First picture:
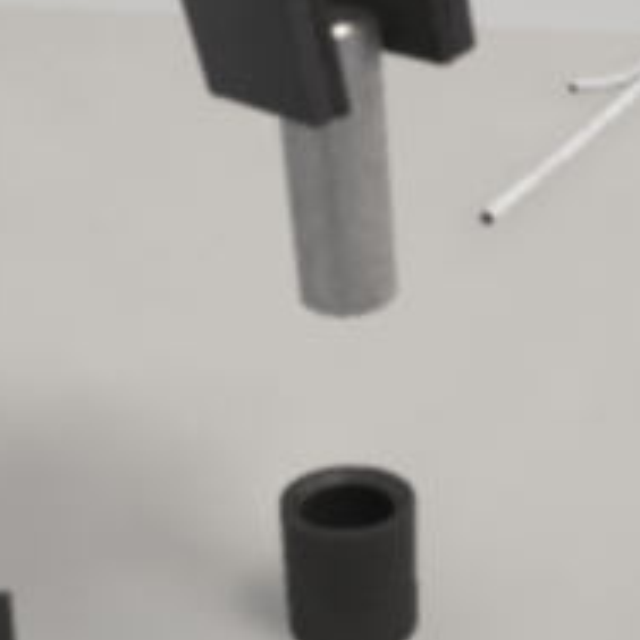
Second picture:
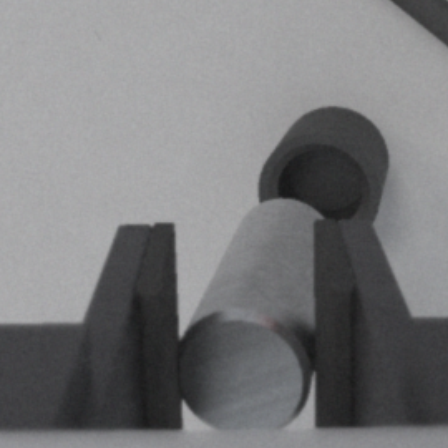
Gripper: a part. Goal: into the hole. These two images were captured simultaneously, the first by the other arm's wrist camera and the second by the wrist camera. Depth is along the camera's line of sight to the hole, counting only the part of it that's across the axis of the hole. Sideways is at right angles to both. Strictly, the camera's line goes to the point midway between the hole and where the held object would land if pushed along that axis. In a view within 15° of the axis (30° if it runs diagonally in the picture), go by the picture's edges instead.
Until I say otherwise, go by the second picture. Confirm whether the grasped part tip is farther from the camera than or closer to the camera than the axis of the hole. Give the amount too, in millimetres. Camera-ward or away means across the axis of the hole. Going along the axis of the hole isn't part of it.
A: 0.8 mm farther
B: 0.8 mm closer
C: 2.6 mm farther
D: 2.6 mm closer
D
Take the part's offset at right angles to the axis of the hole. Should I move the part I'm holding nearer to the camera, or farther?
I should move it farther.
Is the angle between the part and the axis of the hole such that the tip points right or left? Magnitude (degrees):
Left, 2.7°
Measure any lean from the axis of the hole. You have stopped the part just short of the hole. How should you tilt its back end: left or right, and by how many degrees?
Left, 2.7°
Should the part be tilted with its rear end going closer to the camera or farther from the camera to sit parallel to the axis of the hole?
Farther
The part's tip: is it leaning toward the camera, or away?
away
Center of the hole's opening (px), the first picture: (347,499)
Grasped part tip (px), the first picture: (349,298)
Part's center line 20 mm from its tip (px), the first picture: (335,148)
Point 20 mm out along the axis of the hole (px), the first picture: (340,374)
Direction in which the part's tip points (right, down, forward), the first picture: [0.07, 0.85, 0.53]
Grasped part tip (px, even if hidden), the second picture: (285,245)
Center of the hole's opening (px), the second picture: (318,193)
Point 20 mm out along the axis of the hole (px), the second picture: (299,234)
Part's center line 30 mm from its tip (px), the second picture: (249,351)
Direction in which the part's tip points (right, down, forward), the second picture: [0.19, -0.21, 0.96]
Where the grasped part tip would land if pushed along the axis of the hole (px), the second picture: (318,176)
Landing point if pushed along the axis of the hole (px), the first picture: (358,507)
